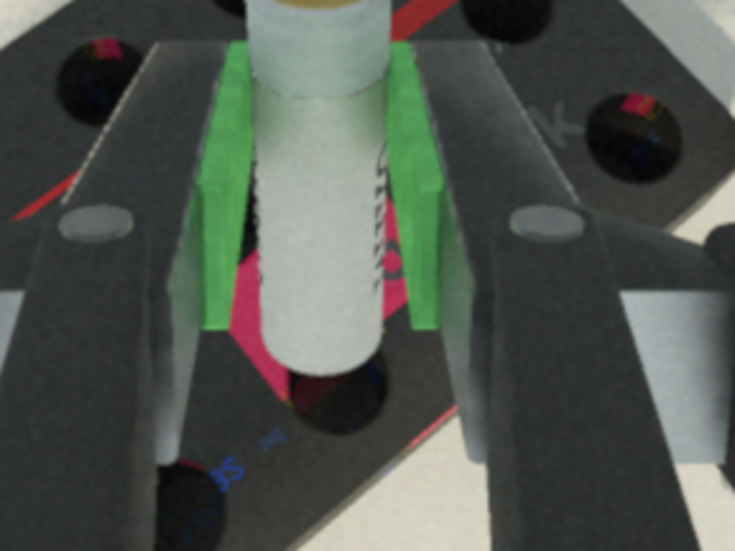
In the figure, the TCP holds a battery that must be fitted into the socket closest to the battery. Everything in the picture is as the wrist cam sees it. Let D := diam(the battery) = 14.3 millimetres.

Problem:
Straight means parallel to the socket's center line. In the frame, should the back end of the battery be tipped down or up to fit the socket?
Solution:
down

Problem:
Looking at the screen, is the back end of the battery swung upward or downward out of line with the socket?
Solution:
upward

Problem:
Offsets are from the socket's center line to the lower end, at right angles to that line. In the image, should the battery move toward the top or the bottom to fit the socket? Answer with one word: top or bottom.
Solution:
top

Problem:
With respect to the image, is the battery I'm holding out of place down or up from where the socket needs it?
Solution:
down

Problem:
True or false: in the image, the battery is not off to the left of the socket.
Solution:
False
